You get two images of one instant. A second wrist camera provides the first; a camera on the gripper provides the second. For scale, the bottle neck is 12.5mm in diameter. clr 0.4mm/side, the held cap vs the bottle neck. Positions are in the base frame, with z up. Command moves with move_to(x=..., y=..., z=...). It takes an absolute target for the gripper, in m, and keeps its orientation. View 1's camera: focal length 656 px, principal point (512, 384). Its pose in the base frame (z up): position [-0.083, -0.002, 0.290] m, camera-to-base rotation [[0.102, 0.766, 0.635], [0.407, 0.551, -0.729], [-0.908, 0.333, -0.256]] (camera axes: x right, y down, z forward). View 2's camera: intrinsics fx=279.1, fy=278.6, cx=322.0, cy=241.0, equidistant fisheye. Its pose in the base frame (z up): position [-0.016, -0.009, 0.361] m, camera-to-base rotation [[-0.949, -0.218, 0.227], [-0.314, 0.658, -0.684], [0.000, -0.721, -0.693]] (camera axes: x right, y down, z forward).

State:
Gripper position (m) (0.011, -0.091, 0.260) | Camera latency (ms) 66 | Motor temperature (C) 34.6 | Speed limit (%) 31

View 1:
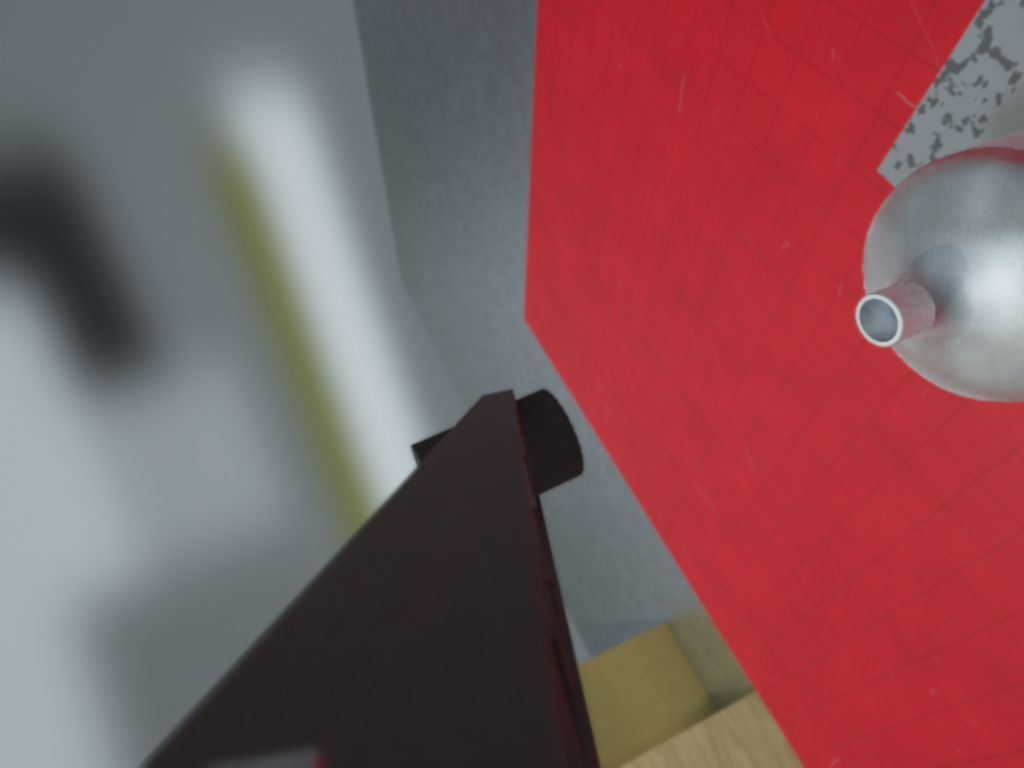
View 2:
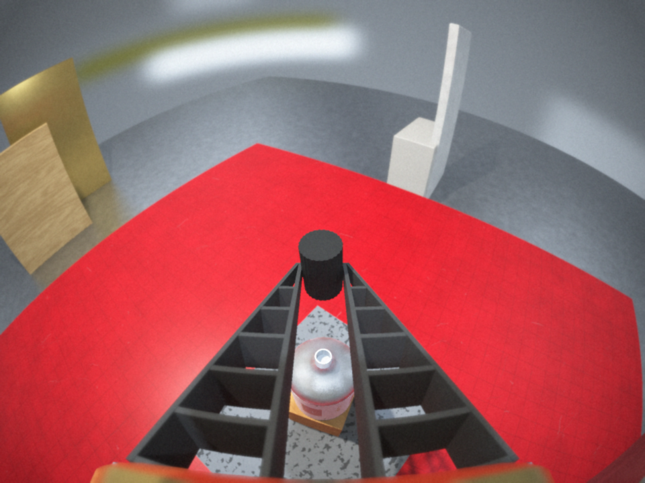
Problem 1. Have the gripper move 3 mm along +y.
move_to(x=0.011, y=-0.088, z=0.260)

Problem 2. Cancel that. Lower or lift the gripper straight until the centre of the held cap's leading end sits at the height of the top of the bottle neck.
move_to(x=0.011, y=-0.091, z=0.183)
